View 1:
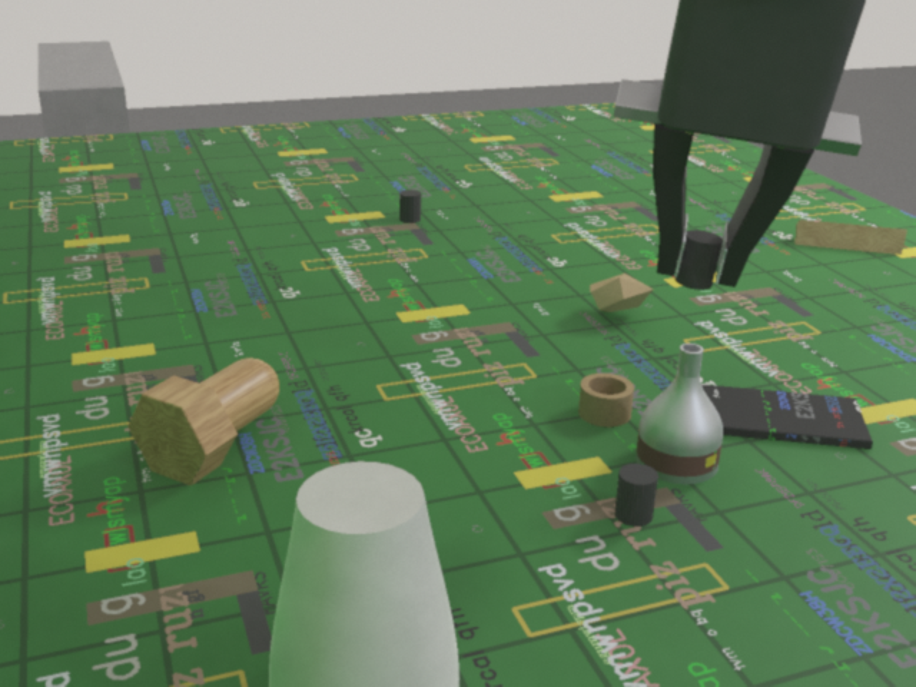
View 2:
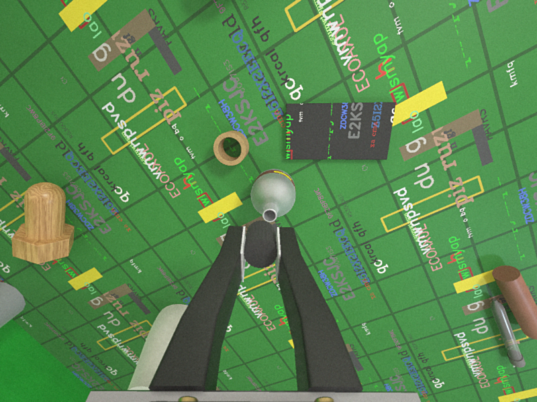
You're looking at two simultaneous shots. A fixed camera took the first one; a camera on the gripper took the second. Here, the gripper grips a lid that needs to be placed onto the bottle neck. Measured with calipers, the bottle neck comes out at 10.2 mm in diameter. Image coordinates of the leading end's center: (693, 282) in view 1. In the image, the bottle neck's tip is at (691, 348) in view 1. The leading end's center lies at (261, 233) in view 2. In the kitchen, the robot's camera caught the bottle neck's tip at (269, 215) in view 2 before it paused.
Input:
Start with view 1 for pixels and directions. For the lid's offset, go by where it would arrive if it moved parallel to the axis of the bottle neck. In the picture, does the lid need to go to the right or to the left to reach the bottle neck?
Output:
It needs to go to the right.

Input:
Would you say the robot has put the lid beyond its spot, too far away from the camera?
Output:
Yes

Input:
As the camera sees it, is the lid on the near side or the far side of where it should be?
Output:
the far side

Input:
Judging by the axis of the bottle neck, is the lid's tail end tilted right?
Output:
yes

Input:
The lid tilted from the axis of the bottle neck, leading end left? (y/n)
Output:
yes
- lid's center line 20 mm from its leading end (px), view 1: (703, 240)
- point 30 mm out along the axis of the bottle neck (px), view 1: (699, 286)
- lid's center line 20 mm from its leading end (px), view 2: (260, 252)
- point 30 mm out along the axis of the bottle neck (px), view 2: (266, 236)
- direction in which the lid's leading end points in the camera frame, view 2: [-0.02, -0.35, 0.94]
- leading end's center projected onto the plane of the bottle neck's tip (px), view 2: (265, 212)
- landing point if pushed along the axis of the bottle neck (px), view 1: (685, 345)
